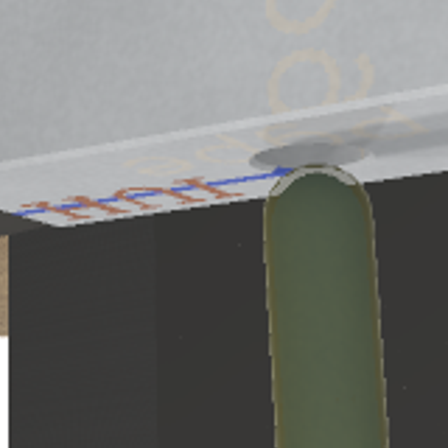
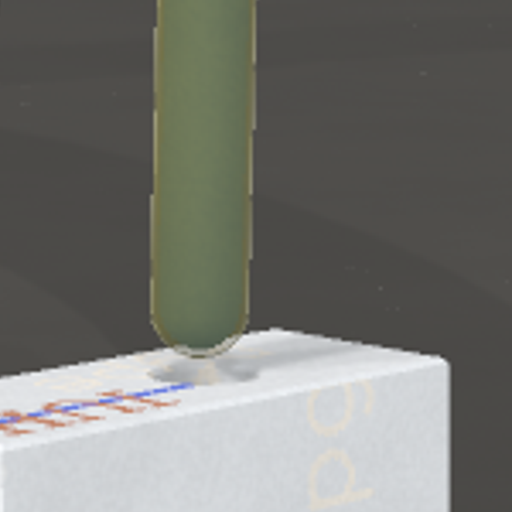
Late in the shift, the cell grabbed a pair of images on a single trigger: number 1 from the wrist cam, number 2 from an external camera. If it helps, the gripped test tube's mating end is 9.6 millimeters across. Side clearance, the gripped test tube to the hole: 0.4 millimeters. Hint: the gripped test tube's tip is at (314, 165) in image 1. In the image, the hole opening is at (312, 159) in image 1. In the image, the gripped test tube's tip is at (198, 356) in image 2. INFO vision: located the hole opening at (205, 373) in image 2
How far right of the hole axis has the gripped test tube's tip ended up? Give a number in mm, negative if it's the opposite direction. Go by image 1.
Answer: 0.2
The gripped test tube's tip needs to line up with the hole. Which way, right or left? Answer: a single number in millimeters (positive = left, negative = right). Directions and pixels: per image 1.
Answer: 0.2
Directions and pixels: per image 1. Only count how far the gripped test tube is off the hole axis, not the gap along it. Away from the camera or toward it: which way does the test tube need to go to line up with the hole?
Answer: away
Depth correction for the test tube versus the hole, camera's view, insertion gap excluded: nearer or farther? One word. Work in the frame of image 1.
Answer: farther
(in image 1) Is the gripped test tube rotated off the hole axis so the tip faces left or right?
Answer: Left
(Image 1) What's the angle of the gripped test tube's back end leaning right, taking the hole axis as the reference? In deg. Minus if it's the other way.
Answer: 2
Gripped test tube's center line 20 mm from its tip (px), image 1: (329, 393)
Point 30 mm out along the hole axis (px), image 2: (201, 69)
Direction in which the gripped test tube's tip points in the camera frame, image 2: [-0.06, 0.98, 0.21]
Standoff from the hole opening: 1.2 mm
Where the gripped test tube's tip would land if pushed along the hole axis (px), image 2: (198, 368)
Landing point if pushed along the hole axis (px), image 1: (313, 152)
